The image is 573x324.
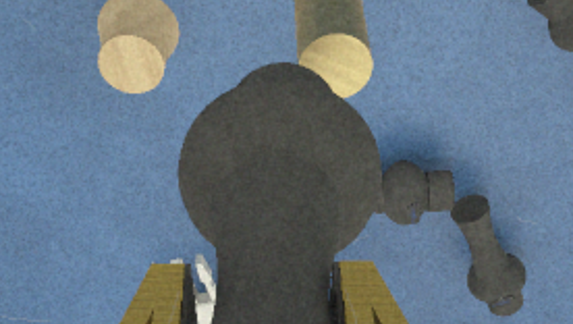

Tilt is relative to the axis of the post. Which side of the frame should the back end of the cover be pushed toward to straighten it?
Right
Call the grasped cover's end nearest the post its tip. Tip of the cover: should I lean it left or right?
Left.
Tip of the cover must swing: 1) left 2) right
1
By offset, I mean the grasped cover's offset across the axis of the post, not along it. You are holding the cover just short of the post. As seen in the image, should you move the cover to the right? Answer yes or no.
Yes
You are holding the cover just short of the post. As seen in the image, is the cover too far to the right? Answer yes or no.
No
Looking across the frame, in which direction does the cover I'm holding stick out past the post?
To the left.
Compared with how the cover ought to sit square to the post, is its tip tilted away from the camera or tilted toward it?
Away from the camera
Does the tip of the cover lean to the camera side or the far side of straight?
It leans to the far side, by 10°.
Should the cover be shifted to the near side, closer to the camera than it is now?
Yes
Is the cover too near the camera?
No
